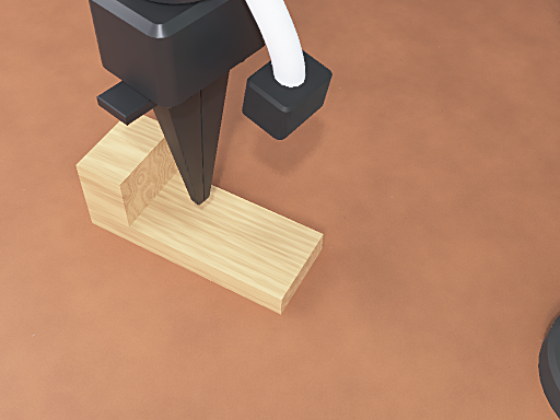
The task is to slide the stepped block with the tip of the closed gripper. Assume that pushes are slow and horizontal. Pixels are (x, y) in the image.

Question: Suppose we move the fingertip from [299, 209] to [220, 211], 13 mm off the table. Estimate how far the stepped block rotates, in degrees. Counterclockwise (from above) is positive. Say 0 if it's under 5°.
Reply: -15
